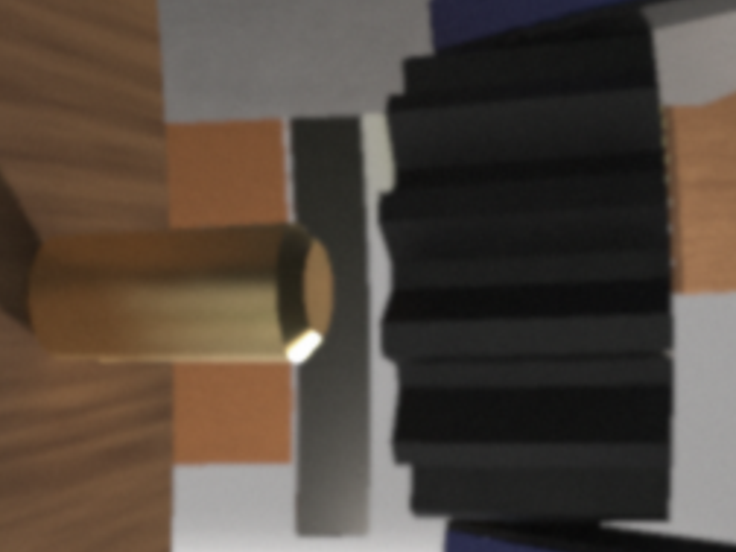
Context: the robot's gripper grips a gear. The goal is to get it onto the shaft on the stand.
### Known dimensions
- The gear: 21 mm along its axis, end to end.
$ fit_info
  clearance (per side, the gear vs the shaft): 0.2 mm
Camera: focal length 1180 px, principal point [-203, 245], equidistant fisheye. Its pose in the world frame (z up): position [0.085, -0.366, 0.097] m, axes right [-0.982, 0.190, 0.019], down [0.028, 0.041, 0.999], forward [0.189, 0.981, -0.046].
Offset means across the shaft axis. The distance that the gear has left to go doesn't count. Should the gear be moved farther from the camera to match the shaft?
No
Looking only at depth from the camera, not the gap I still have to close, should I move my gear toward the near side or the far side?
Toward the near side.
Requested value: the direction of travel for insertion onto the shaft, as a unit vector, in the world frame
[0.85, 0.52, 0.00]
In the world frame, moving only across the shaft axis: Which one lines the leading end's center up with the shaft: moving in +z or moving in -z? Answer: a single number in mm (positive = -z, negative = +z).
0.2
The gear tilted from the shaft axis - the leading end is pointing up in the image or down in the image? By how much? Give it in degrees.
0 degrees
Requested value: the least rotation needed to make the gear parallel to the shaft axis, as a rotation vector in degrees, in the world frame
[0, 0, 0]
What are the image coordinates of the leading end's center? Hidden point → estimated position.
[432, 288]
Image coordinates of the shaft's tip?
[318, 290]
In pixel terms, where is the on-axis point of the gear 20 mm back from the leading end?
[657, 278]
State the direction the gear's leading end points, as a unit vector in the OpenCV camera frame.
[-0.74, 0.05, 0.67]
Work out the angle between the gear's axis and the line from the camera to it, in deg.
78 degrees
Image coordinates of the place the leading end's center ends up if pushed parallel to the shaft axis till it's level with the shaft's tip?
[328, 291]
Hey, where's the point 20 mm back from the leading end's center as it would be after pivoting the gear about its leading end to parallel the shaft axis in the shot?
[657, 279]
